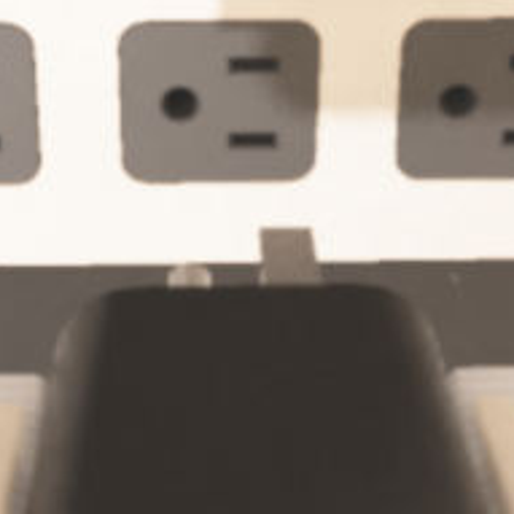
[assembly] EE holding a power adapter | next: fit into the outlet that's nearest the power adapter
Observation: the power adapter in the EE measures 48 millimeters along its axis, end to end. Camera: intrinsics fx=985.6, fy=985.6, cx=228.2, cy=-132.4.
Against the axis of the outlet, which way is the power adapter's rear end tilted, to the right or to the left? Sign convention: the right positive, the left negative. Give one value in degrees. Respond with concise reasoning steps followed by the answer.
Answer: Leading end at (239, 276)
20 mm back along its center line: (247, 416)
If it were straight, that would be at (247, 416)
The difference has a component of 0.0 px to the left
At about 10.26 px/mm, that's 0.0 / 10.26 = 0.0 mm
Its rear end leans asin(0.0 / 20) = 0° that way
=> 0

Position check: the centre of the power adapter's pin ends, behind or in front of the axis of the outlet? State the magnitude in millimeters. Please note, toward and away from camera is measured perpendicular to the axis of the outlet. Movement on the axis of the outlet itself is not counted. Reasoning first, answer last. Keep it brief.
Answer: Leading end at (239, 276), outlet at (219, 103)
Gap along the axis ≈ 34.7 mm
Pushed straight in, it lands at (231, 118)
Its miss has a component of 15.6 px away from the viewer
Scale that way ≈ 5.9 px/mm
Offset = 15.6 / 5.9 = 2.6 mm
=> behind, 2.6 mm
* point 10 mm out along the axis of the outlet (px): (220, 140)
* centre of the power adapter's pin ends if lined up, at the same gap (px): (223, 258)
